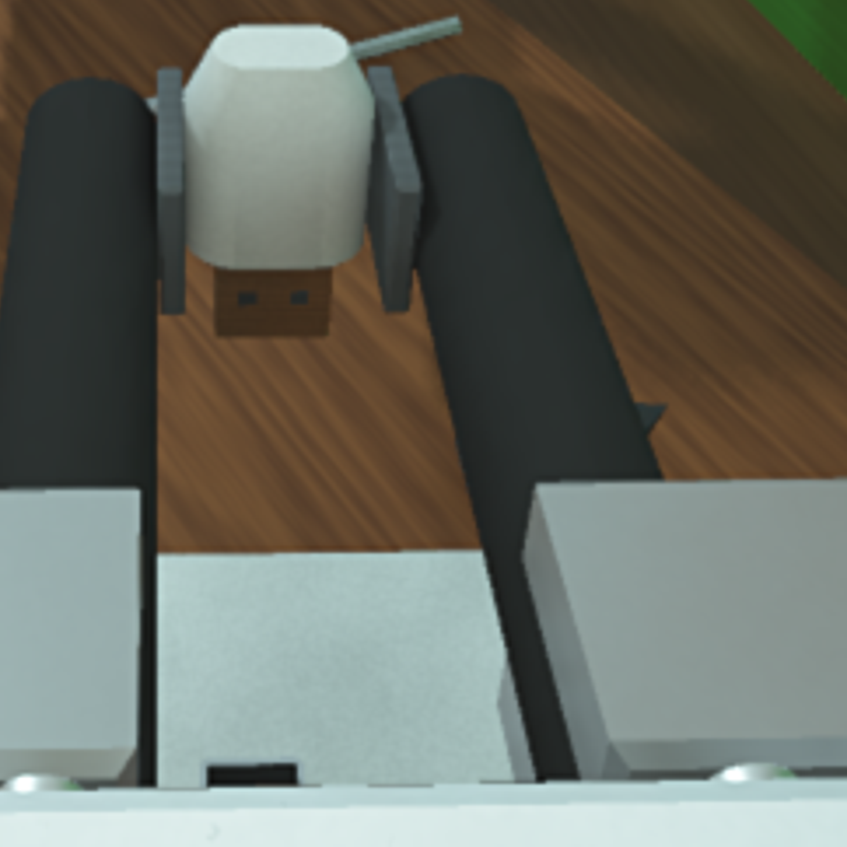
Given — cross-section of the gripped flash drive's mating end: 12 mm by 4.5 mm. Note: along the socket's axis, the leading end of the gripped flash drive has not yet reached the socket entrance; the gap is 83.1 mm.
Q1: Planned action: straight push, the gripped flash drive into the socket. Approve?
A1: Yes. It's lined up and straight, so guide it straight in.
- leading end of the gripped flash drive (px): (270, 323)
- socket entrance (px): (252, 782)
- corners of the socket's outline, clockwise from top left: (206, 764), (297, 763), (300, 800), (207, 801)
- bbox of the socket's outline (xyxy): [206, 763, 300, 801]
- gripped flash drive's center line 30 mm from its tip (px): (279, 90)
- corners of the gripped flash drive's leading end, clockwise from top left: (213, 309), (324, 307), (329, 338), (214, 340)
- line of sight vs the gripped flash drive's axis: 46°
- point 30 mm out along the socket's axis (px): (258, 641)
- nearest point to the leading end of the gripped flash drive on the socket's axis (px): (270, 323)
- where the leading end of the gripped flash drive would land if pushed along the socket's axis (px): (252, 782)
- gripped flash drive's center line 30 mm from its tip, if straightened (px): (279, 90)
